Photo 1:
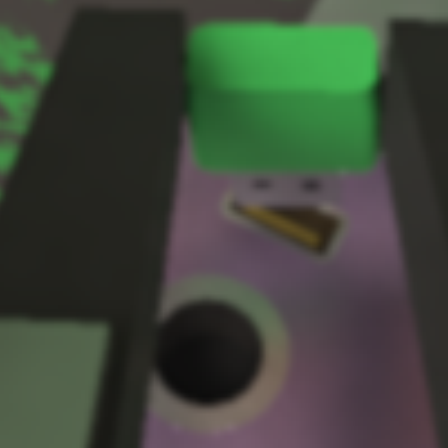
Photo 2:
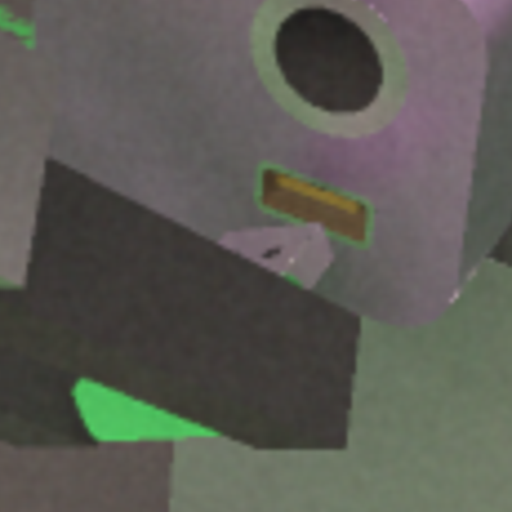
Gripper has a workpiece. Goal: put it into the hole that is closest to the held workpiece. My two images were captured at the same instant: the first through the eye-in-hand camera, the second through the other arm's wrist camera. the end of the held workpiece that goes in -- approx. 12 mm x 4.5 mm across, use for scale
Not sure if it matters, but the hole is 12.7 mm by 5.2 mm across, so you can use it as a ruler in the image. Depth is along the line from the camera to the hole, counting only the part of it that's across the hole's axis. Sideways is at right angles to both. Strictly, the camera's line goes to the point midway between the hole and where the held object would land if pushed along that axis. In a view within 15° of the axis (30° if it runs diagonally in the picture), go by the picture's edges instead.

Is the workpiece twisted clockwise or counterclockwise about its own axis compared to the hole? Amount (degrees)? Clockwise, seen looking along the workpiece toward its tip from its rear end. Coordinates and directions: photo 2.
counterclockwise, 26°
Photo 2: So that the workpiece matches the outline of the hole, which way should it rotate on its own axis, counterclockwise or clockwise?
clockwise
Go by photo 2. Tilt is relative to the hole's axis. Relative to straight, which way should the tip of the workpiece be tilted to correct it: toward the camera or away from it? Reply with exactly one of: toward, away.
toward
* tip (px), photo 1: [288, 187]
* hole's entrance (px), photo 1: [285, 214]
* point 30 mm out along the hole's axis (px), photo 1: [298, 98]
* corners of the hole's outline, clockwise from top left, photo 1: [247, 173], [344, 220], [323, 257], [226, 208]
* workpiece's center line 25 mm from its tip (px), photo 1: [282, 82]
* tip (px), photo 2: [280, 244]
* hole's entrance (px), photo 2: [314, 204]
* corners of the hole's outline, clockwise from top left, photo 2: [264, 166], [368, 205], [364, 243], [261, 204]
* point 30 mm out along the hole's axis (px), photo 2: [177, 361]
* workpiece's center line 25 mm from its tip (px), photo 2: [176, 379]
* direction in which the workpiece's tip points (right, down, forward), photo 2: [0.41, -0.42, 0.81]
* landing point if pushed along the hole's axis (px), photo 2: [313, 205]
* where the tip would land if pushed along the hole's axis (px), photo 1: [285, 214]
